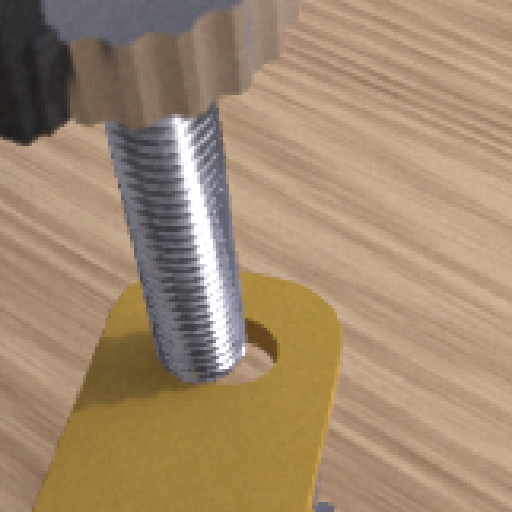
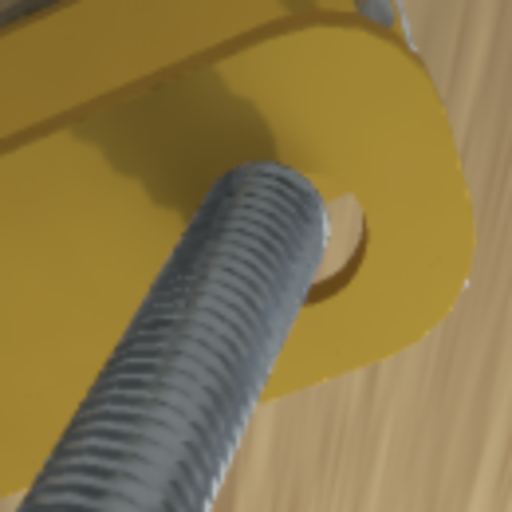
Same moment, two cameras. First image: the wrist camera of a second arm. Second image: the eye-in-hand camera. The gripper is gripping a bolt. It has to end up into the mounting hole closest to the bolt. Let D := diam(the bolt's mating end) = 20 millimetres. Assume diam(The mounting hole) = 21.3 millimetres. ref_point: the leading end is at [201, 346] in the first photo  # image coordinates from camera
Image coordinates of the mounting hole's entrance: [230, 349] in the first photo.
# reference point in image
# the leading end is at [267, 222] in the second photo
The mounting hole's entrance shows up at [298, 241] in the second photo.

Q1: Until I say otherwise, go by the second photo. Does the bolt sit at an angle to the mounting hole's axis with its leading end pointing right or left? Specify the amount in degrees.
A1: Right, 16.2°
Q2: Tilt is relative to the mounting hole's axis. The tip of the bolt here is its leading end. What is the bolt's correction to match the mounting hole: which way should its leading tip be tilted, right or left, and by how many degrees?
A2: Left, 16.2 degrees
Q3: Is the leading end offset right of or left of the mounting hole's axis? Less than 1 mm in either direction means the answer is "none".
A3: Left
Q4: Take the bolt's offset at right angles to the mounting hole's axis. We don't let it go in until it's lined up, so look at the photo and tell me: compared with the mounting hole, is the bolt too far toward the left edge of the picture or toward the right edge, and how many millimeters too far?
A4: Toward the left edge, 4 mm
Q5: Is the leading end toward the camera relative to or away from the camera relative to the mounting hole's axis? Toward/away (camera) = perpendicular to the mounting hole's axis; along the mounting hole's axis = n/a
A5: Toward
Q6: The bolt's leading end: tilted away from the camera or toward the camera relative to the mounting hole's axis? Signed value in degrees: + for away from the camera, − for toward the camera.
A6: -2.0
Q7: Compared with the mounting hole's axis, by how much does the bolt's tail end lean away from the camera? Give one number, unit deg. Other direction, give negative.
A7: 2.0
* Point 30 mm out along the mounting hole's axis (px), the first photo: [233, 246]
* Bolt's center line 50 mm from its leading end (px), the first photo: [178, 214]
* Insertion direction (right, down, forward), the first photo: [0.02, 0.69, 0.72]
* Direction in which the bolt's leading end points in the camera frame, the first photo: [0.11, 0.47, 0.87]
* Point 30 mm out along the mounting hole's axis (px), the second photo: [311, 328]
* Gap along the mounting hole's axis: 3 mm
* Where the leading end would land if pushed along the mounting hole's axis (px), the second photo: [267, 215]
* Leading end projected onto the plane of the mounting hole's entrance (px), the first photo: [201, 355]
